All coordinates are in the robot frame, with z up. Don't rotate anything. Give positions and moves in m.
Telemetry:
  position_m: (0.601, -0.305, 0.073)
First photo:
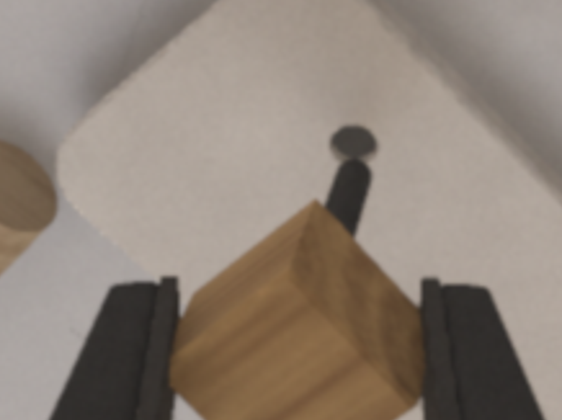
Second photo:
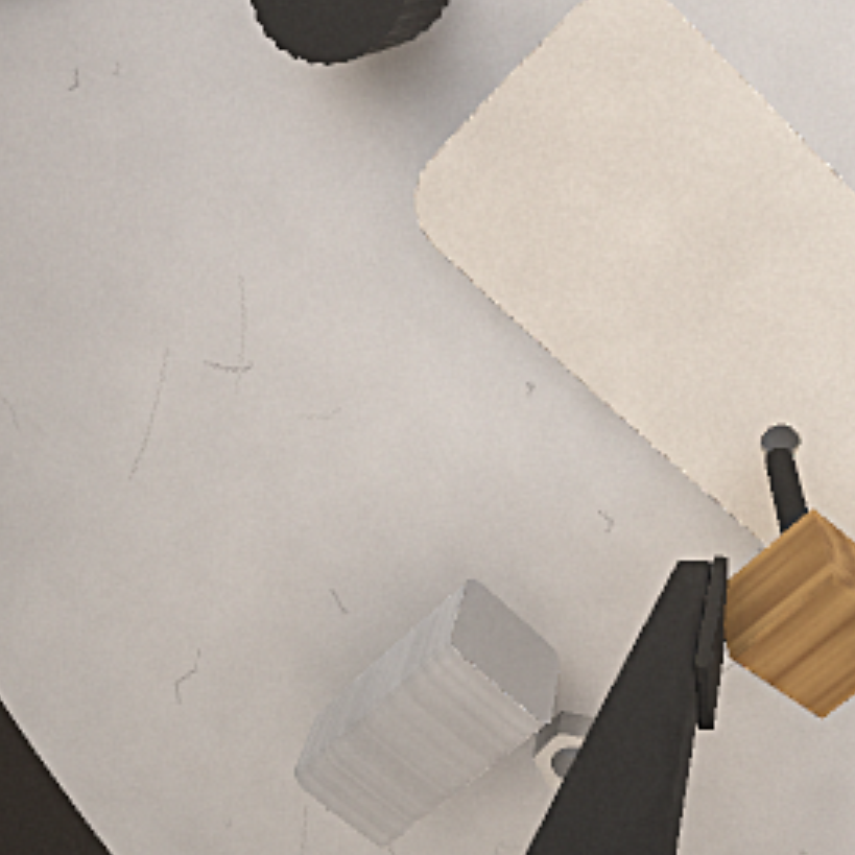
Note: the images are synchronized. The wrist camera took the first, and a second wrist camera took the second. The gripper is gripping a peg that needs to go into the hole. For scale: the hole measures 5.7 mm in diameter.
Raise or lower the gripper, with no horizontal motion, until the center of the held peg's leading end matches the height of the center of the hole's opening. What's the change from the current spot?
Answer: (0.000, 0.000, -0.006)
